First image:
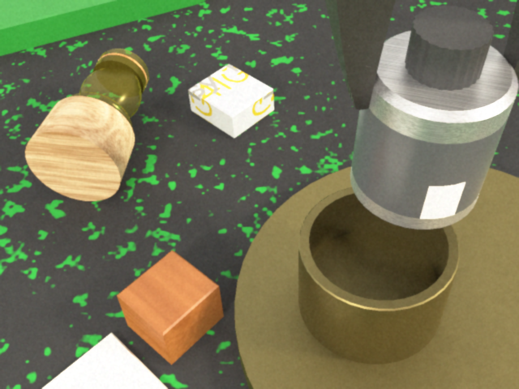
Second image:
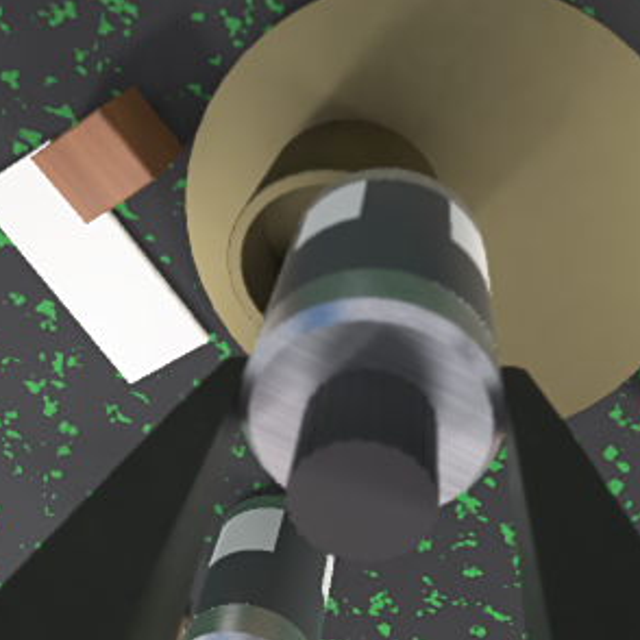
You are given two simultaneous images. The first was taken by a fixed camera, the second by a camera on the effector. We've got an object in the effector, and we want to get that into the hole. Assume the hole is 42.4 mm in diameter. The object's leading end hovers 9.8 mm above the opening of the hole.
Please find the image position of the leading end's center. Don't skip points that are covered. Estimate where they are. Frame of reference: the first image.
(412, 184)
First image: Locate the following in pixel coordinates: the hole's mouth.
(378, 241)
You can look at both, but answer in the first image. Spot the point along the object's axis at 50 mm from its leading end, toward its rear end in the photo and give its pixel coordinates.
(447, 49)
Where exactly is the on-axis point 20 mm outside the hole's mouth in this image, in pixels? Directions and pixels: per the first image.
(384, 198)
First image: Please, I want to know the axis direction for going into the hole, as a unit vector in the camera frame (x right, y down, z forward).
[0.04, 0.67, 0.74]
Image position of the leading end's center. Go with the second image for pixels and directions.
(389, 249)
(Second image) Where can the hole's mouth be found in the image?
(331, 269)
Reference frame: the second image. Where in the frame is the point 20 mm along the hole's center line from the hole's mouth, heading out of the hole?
(312, 327)
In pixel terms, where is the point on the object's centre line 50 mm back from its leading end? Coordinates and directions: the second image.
(366, 457)
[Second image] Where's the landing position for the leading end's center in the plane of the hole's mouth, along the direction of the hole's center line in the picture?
(393, 225)
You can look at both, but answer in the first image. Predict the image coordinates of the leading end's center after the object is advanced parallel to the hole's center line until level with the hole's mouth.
(408, 205)
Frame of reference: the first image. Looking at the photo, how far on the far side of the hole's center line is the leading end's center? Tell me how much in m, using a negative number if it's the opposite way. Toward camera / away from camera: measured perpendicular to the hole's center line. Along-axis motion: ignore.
0.0170
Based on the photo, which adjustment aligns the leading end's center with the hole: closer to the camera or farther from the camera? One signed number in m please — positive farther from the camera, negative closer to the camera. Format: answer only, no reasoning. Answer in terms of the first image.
-0.0170
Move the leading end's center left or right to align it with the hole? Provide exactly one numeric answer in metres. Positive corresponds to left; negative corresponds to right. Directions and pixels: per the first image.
0.0072
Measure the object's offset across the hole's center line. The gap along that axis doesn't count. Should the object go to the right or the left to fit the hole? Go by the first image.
It should go to the left.
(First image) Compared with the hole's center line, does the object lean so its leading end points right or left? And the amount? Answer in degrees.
Left, 2°
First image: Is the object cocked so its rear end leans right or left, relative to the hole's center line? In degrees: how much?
Right, 2°
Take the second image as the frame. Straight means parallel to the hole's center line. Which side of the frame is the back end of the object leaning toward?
Right
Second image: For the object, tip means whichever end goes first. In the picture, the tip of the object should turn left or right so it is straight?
right
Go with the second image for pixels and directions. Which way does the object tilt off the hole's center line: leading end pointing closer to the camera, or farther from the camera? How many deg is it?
0°
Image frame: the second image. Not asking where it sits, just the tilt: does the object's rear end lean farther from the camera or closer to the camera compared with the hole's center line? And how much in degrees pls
0°
